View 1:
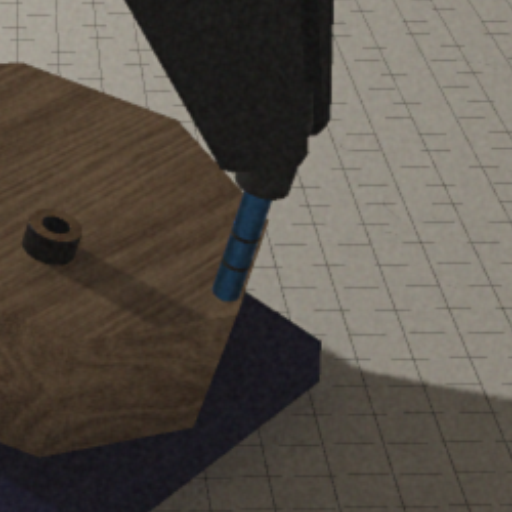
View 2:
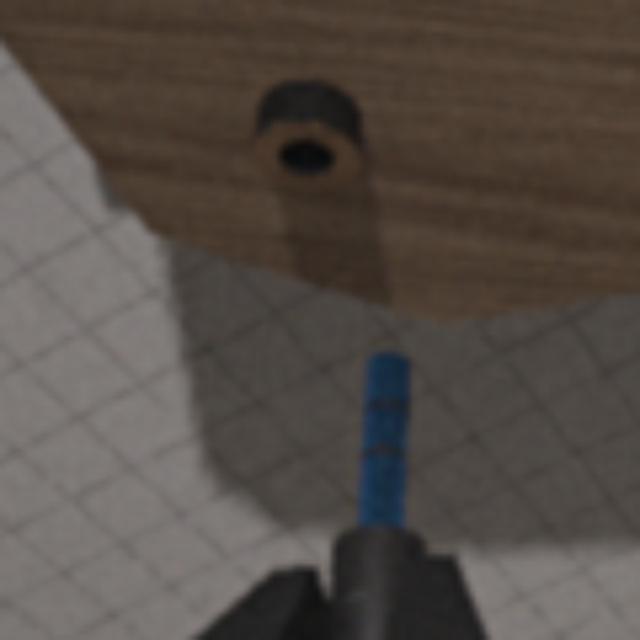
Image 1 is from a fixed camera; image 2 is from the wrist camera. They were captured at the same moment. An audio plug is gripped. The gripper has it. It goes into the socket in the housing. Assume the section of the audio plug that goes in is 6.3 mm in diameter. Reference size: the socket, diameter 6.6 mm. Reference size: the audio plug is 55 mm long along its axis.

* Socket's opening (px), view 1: (55, 225)
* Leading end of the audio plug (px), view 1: (224, 296)
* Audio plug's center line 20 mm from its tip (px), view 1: (249, 222)
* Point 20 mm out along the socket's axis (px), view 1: (79, 151)
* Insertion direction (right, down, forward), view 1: [-0.27, 0.80, 0.54]
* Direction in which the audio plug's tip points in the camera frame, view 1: [-0.23, 0.82, 0.53]
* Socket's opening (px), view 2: (306, 157)
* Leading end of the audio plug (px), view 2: (388, 359)
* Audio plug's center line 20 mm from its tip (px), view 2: (382, 481)
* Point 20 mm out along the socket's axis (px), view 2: (295, 295)
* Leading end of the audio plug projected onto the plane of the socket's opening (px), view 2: (389, 353)
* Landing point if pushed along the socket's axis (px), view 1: (223, 300)

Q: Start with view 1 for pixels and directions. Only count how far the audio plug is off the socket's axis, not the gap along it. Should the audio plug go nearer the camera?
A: No

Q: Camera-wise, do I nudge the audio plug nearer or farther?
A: farther

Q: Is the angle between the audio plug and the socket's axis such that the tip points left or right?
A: Right

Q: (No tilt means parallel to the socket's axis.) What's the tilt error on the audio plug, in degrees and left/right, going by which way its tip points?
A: 2° right

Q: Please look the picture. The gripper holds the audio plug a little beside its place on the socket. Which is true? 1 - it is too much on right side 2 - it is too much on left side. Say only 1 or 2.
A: 1
